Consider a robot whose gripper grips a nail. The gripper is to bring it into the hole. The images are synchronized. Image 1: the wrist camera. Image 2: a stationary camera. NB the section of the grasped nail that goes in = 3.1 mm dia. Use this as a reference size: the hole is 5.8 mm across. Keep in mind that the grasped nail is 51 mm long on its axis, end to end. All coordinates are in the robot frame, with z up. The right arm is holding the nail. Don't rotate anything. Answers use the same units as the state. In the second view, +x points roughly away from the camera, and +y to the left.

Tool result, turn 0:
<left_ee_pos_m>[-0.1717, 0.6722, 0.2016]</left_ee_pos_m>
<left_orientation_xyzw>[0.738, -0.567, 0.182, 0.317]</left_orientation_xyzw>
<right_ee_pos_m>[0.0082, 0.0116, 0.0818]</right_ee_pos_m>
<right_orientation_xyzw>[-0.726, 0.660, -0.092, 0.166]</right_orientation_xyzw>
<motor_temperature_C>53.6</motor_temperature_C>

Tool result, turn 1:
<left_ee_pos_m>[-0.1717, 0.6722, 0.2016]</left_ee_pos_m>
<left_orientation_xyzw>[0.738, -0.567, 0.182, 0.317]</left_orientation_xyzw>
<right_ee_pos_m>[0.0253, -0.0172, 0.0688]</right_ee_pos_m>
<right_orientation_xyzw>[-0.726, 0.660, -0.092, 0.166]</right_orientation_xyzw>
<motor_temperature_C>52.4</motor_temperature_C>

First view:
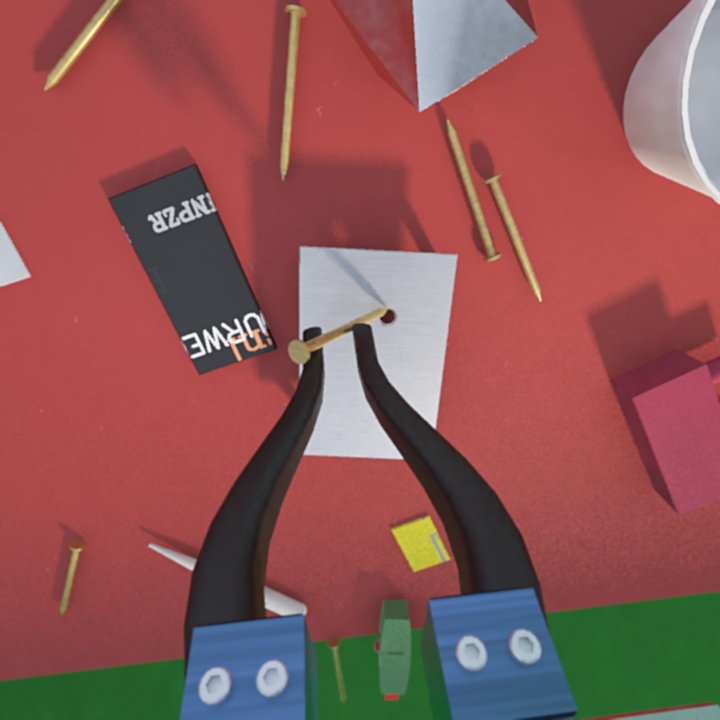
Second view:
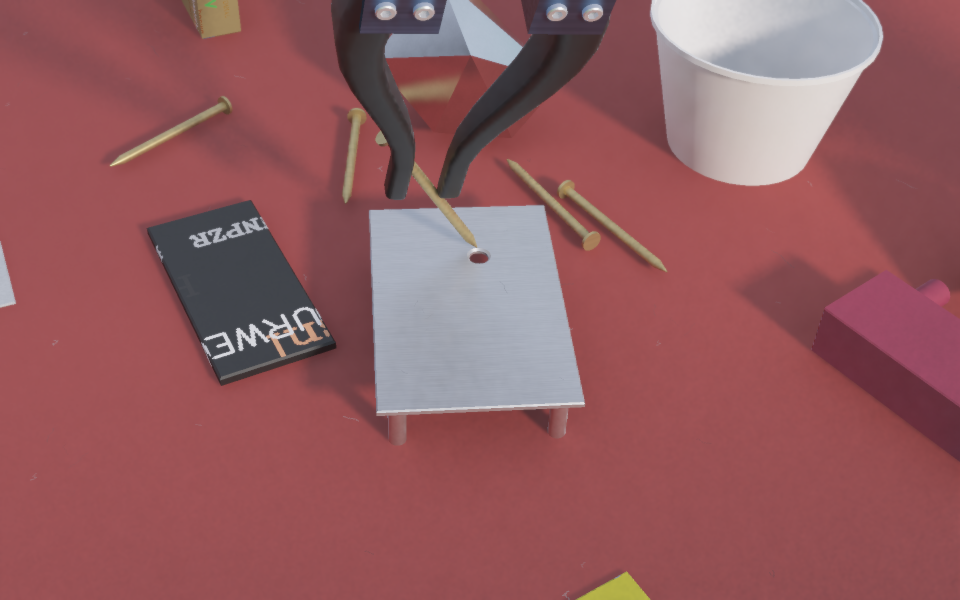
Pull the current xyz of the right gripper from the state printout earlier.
[0.0253, -0.0172, 0.0688]
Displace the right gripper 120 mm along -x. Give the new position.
[-0.0947, -0.0172, 0.0688]
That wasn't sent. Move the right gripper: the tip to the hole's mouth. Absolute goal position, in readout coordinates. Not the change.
[0.0221, -0.0175, 0.0683]
